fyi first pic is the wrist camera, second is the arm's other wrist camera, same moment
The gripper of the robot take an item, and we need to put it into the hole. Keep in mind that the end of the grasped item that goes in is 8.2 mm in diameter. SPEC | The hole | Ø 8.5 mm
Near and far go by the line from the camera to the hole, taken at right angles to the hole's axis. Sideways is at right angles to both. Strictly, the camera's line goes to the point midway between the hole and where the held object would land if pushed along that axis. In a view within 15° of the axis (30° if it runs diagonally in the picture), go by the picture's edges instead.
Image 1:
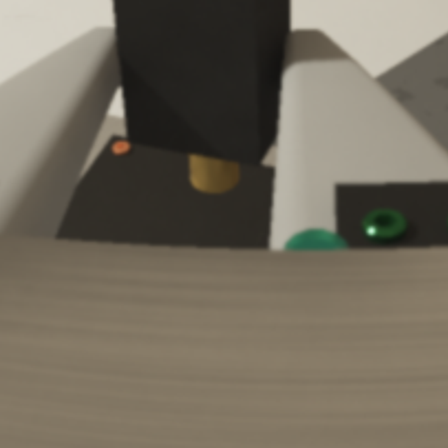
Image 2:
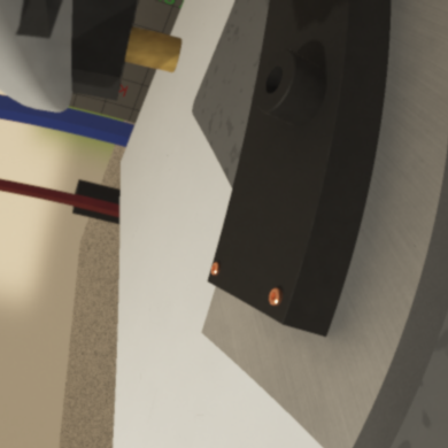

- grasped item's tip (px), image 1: x=215, y=179
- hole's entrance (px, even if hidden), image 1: x=302, y=249
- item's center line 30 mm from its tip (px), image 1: x=205, y=17
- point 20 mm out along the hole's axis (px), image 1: x=300, y=179
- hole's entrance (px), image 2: x=273, y=79
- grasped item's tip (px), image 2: x=177, y=55
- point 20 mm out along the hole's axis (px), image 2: x=205, y=50
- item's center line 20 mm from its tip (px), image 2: x=83, y=35
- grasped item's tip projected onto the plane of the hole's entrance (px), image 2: x=297, y=106
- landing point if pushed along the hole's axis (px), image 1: x=229, y=290

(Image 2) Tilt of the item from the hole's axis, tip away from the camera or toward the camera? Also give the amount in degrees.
toward, 7°

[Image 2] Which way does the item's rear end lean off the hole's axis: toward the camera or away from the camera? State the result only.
away

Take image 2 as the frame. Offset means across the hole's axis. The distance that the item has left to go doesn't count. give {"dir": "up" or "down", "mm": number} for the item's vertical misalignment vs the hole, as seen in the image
{"dir": "down", "mm": 3.6}

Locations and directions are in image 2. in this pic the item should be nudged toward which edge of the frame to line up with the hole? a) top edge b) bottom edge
a

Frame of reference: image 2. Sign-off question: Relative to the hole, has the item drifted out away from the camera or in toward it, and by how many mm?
In toward the camera, 17.3 mm
